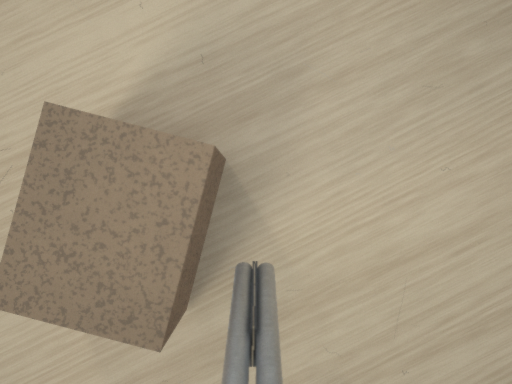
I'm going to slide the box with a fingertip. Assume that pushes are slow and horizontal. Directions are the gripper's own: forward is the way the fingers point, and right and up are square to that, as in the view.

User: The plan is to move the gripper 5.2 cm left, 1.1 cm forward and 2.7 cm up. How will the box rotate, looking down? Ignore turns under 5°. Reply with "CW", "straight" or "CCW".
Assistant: CCW

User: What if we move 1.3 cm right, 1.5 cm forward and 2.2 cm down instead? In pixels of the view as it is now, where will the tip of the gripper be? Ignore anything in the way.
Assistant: [280, 296]
